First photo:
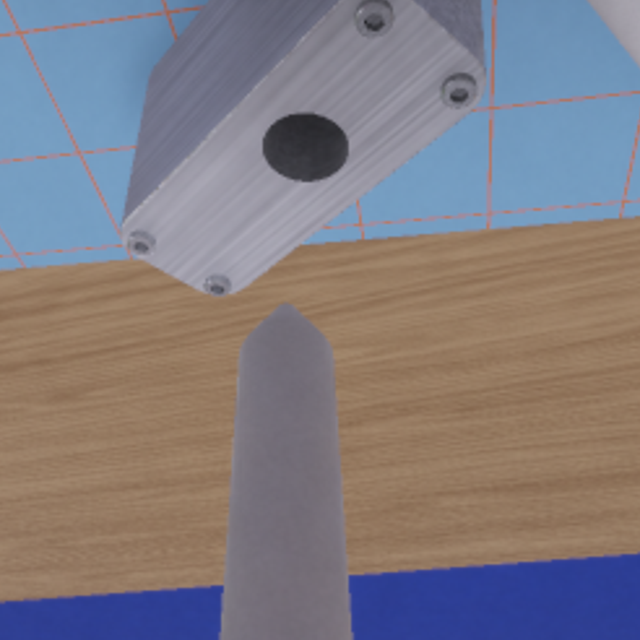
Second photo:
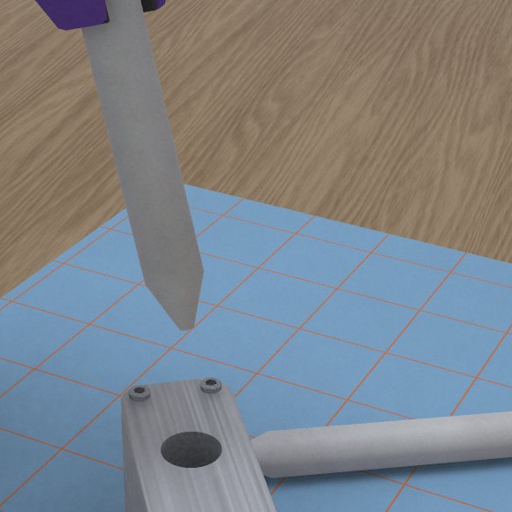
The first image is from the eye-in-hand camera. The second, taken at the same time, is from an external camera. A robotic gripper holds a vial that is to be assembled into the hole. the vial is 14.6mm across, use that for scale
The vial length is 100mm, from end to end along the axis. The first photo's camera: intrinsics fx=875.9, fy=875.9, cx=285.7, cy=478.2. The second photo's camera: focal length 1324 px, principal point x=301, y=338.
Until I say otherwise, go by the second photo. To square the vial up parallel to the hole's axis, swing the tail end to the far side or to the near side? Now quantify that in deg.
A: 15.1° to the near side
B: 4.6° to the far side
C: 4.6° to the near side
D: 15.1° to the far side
A
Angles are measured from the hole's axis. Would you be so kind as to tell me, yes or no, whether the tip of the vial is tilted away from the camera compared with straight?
No
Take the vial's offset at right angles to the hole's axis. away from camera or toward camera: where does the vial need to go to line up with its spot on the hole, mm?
away from camera, 1.1 mm
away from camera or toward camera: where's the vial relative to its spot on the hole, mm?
toward camera, 1.1 mm
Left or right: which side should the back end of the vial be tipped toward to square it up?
Right
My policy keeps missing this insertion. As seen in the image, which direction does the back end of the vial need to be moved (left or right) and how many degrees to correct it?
Right, 12.6 degrees
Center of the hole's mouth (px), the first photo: x=305, y=148
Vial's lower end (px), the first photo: x=286, y=312
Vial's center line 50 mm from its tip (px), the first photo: x=286, y=539
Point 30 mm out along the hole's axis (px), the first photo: x=297, y=277
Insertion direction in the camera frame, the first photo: [0.06, -0.89, 0.45]
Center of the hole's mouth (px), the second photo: x=191, y=449
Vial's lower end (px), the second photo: x=186, y=328
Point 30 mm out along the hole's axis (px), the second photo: x=190, y=351
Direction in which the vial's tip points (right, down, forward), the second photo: [0.20, 0.93, 0.29]
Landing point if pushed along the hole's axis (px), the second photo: x=187, y=451
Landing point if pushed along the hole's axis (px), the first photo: x=297, y=148
